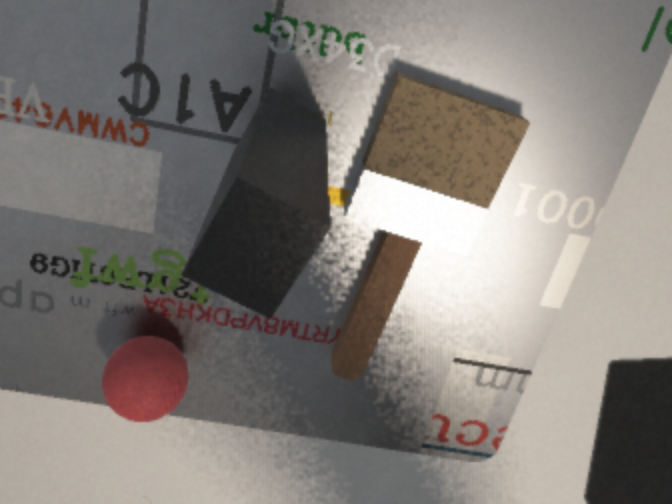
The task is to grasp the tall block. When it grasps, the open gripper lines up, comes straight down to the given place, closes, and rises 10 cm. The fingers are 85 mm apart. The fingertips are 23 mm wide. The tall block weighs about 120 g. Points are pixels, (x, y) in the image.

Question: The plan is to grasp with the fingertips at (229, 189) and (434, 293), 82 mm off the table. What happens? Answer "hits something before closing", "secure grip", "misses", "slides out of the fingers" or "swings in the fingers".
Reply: hits something before closing
